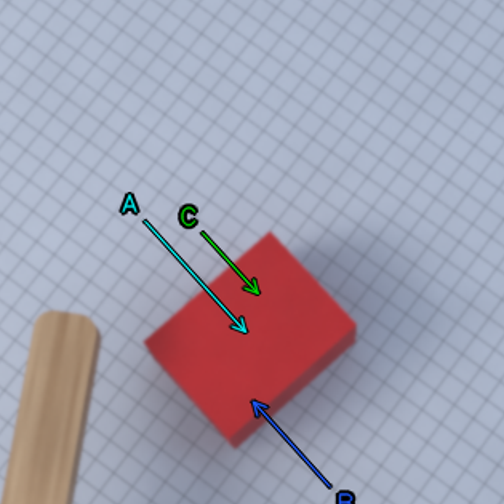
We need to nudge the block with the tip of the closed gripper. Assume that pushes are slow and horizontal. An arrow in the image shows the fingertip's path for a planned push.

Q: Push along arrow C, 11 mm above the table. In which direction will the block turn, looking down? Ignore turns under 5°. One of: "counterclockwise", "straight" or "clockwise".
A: clockwise
